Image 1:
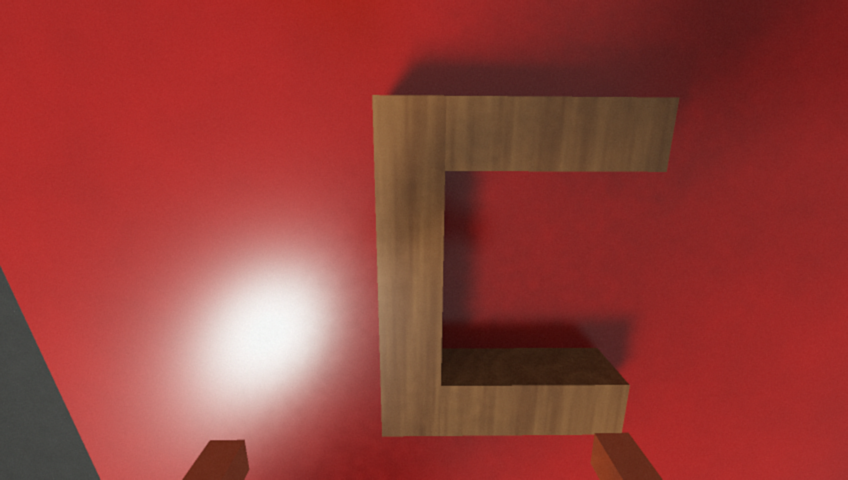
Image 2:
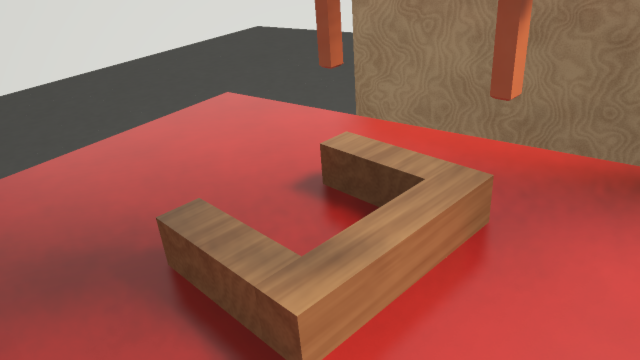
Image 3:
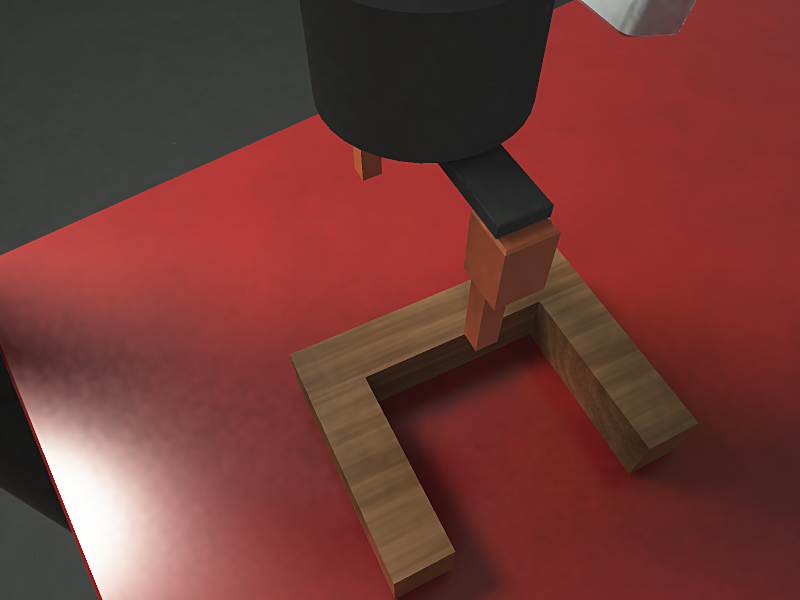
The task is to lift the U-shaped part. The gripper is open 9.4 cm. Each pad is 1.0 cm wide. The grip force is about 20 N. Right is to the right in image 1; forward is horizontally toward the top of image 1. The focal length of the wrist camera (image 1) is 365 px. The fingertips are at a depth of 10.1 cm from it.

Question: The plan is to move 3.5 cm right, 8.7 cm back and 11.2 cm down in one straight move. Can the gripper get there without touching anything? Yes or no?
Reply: No
